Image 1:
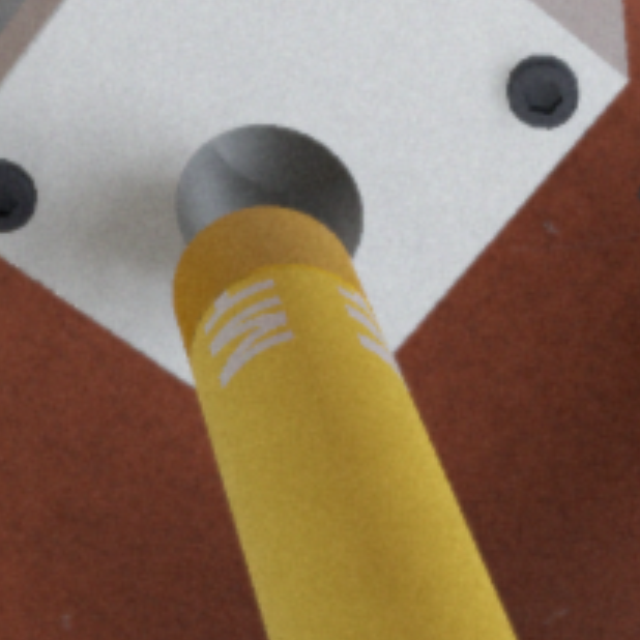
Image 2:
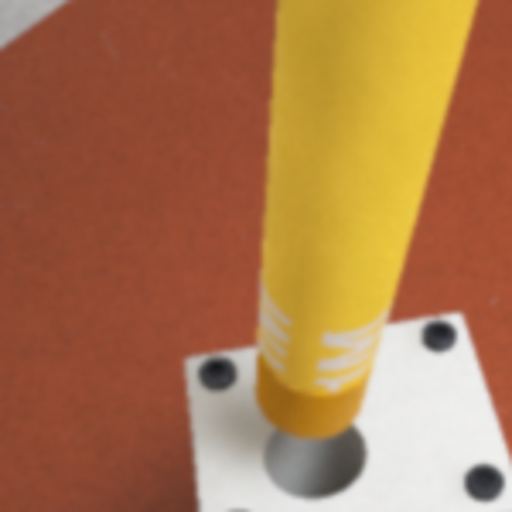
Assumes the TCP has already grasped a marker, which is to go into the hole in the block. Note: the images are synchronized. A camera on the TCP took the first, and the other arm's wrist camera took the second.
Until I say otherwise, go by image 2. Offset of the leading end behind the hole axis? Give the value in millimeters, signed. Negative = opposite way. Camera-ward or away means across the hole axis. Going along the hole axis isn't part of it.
0
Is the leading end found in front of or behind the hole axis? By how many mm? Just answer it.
0 mm
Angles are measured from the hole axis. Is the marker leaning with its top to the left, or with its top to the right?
Top to the right
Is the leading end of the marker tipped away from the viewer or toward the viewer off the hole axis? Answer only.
away
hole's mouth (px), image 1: (270, 213)
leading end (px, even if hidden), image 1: (264, 289)
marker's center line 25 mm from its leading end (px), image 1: (308, 412)
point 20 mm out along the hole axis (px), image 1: (252, 307)
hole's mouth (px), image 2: (315, 454)
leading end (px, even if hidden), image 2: (309, 394)
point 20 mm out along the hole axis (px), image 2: (302, 380)
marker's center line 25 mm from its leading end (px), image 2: (326, 293)
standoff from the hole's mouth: 17 mm
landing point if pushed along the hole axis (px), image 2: (320, 455)
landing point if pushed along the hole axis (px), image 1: (278, 210)
